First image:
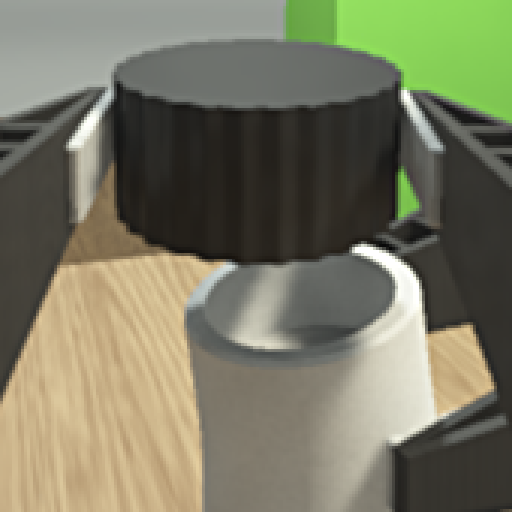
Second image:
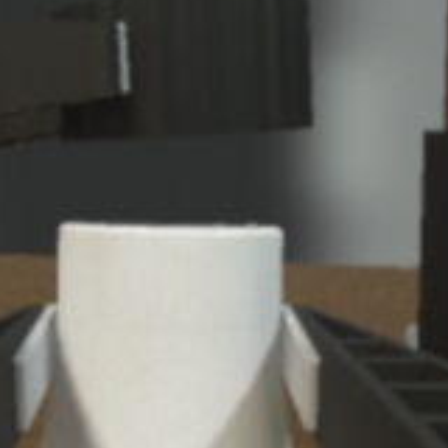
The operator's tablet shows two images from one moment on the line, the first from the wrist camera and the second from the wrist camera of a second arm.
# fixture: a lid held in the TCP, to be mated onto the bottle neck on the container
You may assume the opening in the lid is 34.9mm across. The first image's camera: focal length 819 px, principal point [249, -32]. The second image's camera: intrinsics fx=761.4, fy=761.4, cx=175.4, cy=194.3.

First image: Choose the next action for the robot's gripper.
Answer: Swing the lid's tail end 8° to the left, pivoting on its leading end. Shift the lid 4.2 mm to the right. Then push it straight on.
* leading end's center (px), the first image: [256, 199]
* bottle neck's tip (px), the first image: [299, 292]
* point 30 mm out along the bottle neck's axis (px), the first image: [271, 91]
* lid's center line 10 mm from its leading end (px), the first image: [256, 131]
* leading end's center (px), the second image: [186, 133]
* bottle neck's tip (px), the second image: [171, 225]
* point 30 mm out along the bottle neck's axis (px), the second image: [175, 32]
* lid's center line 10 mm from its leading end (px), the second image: [183, 70]
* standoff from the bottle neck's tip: 14.7 mm
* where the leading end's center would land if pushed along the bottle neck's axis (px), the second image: [184, 225]
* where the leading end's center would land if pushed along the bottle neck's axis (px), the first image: [270, 296]

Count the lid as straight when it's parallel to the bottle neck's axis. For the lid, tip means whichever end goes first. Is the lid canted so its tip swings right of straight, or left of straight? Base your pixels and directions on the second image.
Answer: Right
